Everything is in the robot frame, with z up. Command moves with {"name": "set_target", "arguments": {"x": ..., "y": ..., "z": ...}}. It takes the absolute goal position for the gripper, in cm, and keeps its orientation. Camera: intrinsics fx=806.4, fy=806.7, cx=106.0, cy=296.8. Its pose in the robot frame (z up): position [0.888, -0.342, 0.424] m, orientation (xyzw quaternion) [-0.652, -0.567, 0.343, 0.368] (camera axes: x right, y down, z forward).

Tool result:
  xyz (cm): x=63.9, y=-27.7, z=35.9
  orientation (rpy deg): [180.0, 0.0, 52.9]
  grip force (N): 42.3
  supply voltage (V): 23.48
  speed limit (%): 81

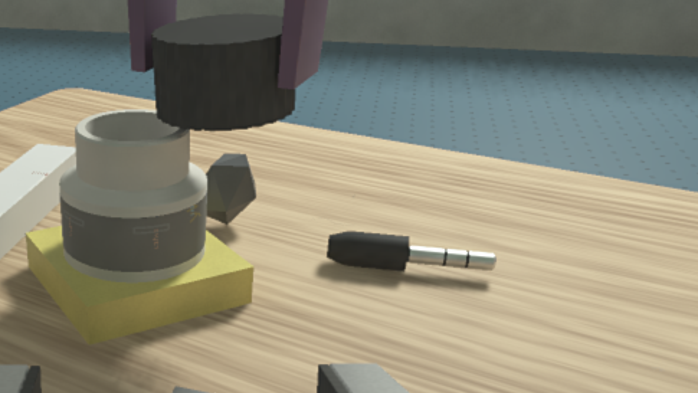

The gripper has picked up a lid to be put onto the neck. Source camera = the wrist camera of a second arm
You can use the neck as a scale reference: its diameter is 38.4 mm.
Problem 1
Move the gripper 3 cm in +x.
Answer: {"name": "set_target", "arguments": {"x": 66.9, "y": -27.7, "z": 35.9}}
